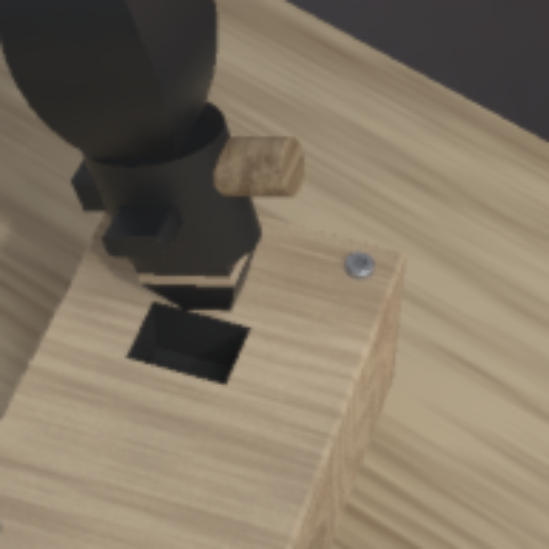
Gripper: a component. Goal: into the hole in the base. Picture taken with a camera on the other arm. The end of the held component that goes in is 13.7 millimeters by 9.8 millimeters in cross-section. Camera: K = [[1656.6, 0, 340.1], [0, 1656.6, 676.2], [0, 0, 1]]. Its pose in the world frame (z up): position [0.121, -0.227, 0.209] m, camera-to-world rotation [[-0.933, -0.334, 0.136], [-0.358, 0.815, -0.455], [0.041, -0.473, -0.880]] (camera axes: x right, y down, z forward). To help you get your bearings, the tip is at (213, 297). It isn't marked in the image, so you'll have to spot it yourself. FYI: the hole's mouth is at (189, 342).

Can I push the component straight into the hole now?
No. Swing the component's top 15 degrees to the right and 10 degrees nearer to the camera, pivoting on its tip. Move the component 3.7 mm to the left and 4.3 mm nearer to the camera. Then slide it straight in.

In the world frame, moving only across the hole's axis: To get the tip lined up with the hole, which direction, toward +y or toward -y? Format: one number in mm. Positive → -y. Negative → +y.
-5.5

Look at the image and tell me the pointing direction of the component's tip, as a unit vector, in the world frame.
[-0.31, 0.04, -0.95]

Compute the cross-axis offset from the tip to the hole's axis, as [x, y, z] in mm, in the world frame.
[1.5, 5.5, 0.0]

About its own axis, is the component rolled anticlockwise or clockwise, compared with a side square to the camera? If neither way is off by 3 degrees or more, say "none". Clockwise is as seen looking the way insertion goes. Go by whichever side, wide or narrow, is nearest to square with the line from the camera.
Clockwise

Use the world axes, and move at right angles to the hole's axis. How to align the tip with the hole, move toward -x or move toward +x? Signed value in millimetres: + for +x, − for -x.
1.5

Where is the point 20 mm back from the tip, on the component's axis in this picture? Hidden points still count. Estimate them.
(168, 177)

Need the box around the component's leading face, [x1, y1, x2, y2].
[183, 283, 244, 311]

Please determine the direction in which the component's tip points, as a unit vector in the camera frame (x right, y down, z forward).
[0.23, 0.59, 0.77]

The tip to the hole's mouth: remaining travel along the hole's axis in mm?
4.2 mm

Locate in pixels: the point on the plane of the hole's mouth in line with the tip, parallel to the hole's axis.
(214, 317)

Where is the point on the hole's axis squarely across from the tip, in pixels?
(187, 322)

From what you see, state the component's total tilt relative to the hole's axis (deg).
18
